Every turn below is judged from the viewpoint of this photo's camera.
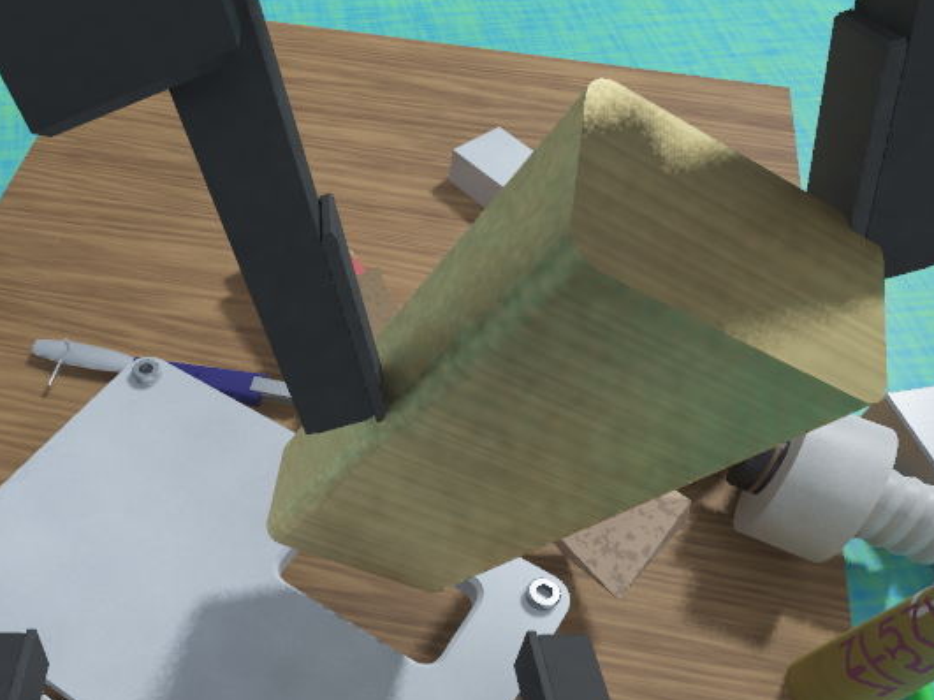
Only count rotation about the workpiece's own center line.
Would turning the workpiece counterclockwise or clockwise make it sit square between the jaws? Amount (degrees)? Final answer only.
Counterclockwise, 23°
